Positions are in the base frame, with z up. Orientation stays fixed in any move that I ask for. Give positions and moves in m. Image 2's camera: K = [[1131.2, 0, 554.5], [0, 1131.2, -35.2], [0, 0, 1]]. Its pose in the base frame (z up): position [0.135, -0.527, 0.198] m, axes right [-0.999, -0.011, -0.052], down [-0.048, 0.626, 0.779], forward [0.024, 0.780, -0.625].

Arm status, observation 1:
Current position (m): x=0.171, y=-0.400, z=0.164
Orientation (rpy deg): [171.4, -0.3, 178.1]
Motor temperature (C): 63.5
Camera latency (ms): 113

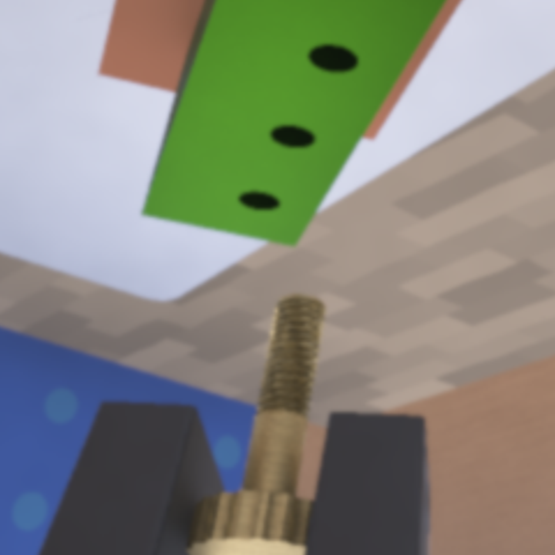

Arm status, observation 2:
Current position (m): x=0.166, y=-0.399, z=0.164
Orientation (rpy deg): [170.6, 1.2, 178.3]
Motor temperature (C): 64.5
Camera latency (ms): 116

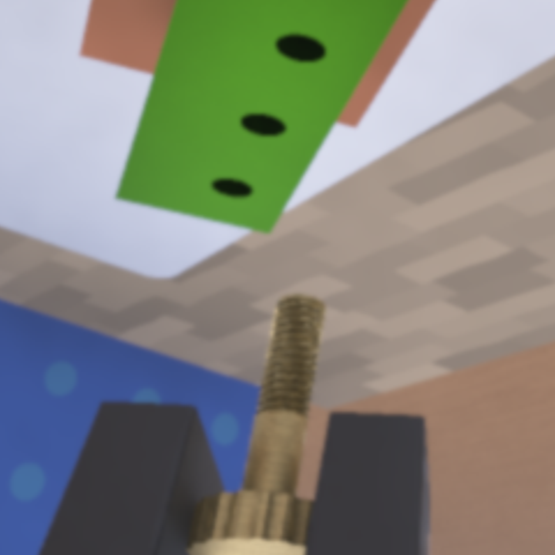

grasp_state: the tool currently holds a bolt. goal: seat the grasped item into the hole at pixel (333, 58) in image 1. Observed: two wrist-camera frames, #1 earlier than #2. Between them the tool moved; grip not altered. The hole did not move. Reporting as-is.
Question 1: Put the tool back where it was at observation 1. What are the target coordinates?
x=0.171, y=-0.400, z=0.164
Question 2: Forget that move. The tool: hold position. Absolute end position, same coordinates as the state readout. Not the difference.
x=0.166, y=-0.399, z=0.164
